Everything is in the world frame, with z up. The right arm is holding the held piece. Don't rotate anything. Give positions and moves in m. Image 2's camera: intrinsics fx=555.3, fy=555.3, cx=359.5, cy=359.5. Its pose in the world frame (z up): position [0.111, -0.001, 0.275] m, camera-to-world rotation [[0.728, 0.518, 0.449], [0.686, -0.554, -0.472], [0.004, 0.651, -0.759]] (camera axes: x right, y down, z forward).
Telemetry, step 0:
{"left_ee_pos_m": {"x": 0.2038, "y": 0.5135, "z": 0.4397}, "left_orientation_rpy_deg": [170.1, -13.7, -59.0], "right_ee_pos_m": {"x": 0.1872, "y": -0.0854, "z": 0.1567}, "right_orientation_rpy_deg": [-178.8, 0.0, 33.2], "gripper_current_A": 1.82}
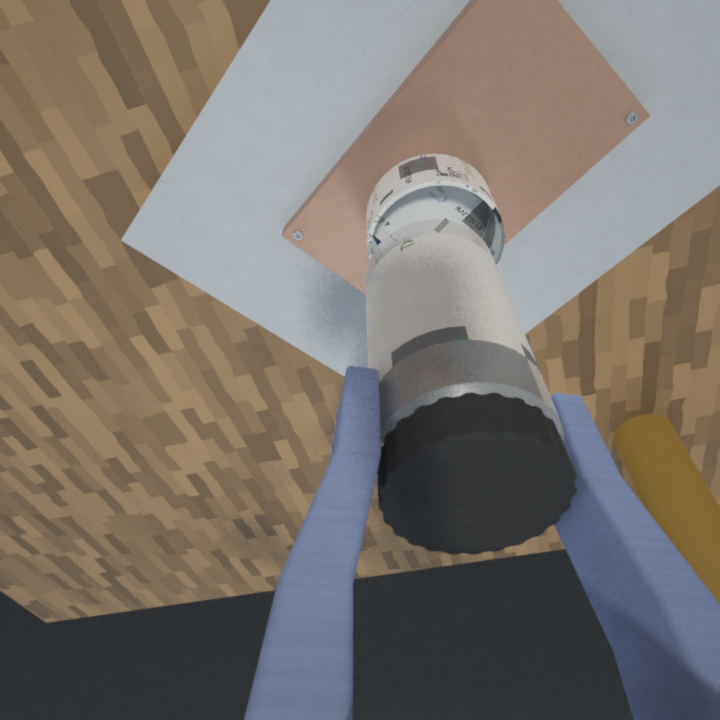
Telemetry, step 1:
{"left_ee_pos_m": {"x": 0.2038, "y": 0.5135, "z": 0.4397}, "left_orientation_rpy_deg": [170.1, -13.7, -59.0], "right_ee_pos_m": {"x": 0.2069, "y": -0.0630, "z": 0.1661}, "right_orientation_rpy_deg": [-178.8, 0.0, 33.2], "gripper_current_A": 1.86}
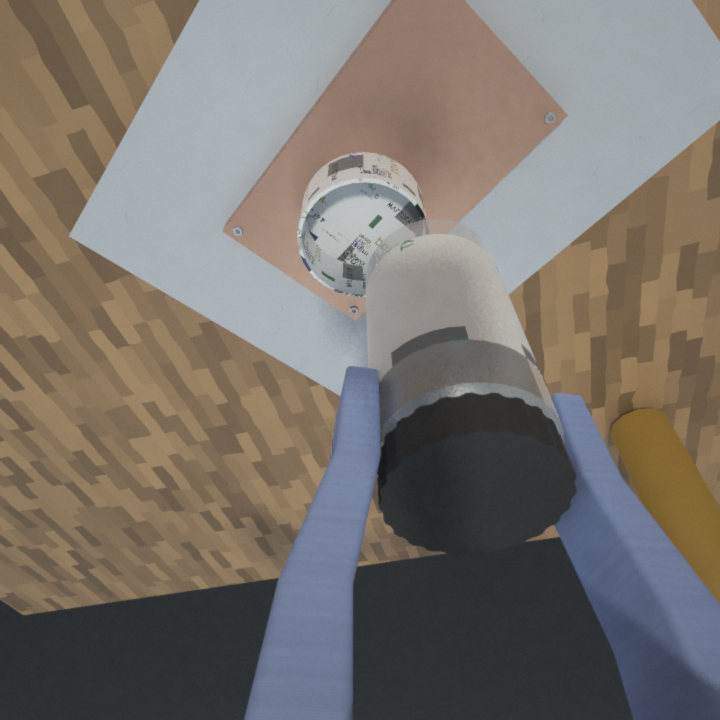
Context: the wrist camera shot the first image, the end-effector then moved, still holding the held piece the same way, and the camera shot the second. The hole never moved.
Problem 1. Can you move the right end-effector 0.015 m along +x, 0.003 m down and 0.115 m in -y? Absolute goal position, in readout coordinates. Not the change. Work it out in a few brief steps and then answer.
Now at {"x": 0.2069, "y": -0.0630, "z": 0.1661}
Move by {"x": 0.0150, "y": -0.1150, "z": -0.0030}
x: 0.2069 + 0.0150 = 0.2219
y: -0.0630 - 0.1150 = -0.1780
z: 0.1661 - 0.0030 = 0.1631
Final answer: {"x": 0.2219, "y": -0.1780, "z": 0.1631}
